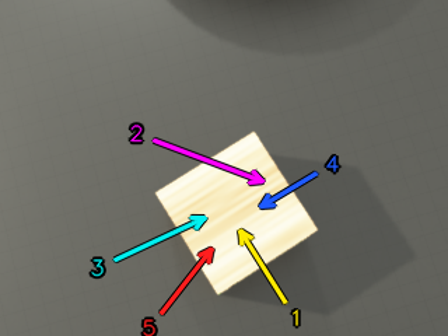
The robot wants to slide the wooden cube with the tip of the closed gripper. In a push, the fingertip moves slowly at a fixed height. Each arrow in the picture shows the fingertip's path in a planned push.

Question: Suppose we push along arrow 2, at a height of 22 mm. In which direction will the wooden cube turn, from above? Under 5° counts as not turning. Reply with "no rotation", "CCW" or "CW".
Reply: CW
